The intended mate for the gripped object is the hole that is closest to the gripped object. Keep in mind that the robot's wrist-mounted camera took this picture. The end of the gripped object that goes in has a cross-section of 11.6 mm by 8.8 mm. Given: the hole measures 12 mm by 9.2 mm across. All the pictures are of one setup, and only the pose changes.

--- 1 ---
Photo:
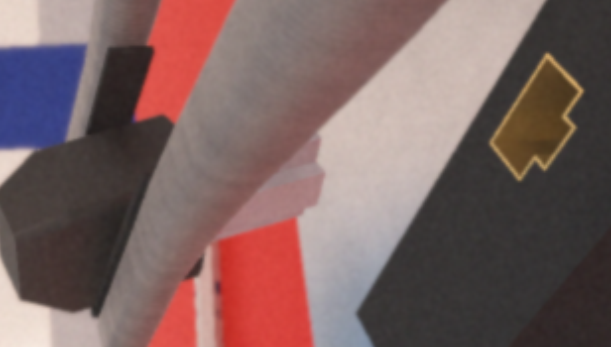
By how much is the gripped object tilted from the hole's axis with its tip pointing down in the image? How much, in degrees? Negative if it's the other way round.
-13.0

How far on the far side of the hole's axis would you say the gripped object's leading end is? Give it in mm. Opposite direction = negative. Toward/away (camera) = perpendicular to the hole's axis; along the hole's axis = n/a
2.6

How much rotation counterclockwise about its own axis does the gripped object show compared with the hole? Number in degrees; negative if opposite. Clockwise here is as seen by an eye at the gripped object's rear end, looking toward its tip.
2.2

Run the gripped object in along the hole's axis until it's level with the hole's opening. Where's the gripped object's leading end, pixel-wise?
(513, 152)

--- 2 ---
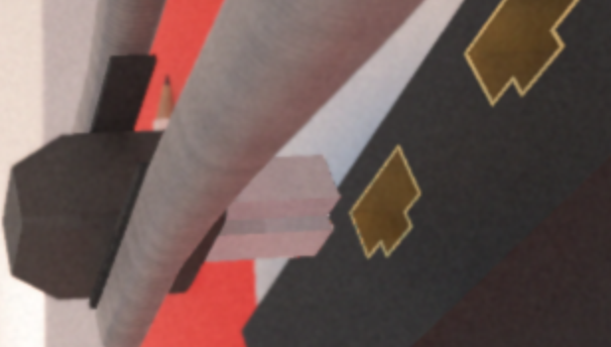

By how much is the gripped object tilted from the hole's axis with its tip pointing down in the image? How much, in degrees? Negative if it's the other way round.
0.0

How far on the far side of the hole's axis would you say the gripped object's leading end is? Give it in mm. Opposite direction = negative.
0.0

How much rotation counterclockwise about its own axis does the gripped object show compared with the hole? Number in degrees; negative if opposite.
0.0

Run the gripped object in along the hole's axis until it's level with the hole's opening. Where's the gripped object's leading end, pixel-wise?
(383, 203)

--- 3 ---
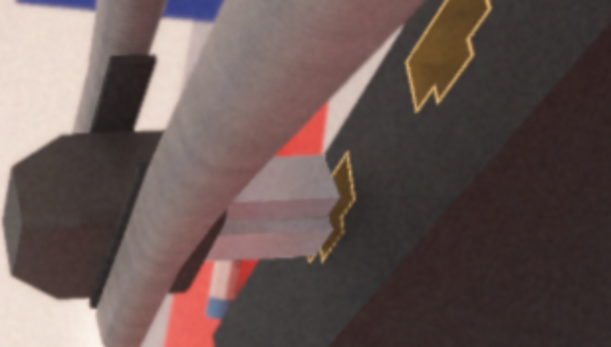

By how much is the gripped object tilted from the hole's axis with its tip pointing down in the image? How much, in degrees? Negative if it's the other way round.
-8.4

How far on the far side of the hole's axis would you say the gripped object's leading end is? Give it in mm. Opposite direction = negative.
-1.5

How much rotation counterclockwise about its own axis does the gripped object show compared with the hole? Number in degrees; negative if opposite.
0.0

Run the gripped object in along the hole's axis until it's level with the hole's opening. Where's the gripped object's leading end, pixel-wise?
(332, 209)

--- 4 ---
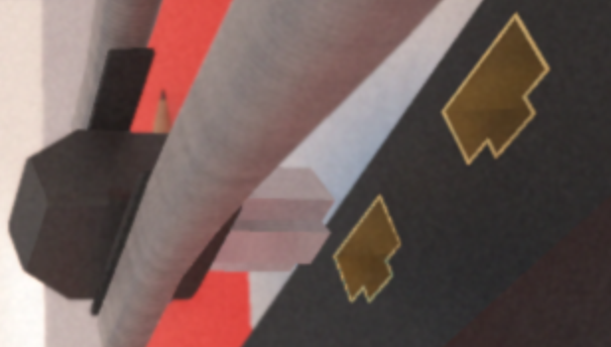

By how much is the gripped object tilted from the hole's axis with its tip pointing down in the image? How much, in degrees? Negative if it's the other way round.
3.3

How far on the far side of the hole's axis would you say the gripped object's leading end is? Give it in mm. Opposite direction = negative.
2.9

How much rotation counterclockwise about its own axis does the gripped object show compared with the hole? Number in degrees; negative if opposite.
12.5

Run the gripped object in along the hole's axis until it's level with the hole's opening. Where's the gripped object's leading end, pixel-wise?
(353, 218)

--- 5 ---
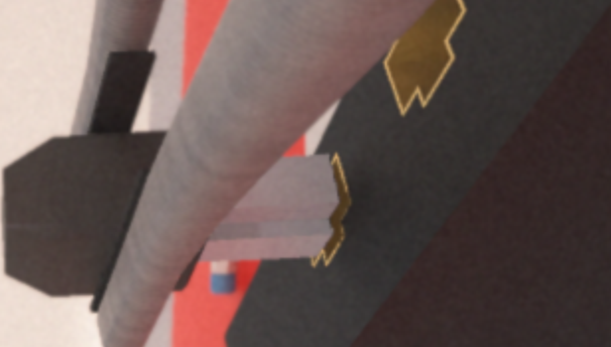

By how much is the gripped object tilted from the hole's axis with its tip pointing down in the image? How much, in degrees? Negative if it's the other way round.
-1.1

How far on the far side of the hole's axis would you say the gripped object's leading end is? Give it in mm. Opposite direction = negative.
-2.9

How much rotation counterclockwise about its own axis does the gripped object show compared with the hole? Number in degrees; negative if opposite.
-6.1

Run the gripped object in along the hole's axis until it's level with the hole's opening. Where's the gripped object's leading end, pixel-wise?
(335, 205)

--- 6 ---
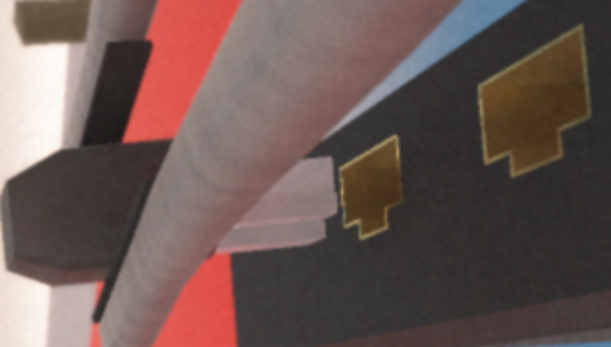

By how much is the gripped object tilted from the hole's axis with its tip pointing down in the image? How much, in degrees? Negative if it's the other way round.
-2.3

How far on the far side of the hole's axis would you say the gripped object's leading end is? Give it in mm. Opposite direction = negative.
3.8

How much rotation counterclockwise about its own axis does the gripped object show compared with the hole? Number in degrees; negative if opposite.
-1.5

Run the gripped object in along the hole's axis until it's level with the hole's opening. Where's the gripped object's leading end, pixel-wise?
(352, 194)

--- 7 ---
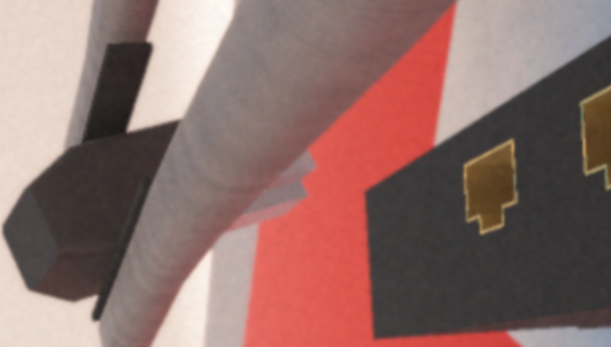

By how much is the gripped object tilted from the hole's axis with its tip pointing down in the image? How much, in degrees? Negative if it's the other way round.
-8.9

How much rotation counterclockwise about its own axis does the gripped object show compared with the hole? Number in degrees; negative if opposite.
13.8

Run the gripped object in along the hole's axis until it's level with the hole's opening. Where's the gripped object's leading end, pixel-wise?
(487, 148)

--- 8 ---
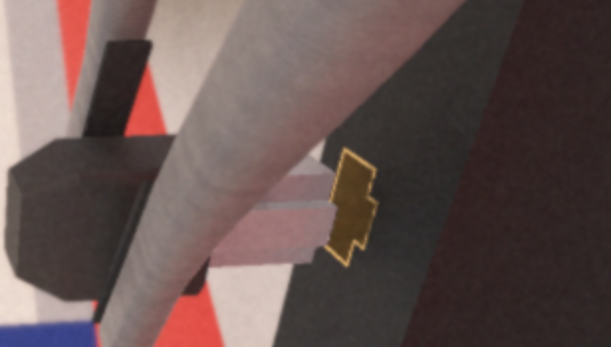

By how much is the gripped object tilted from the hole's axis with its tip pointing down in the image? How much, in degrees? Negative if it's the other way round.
0.1

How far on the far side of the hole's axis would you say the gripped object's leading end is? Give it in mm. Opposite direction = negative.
0.0

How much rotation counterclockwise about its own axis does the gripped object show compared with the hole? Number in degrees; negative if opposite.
0.0

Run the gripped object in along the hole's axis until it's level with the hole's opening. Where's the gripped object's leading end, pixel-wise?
(346, 207)
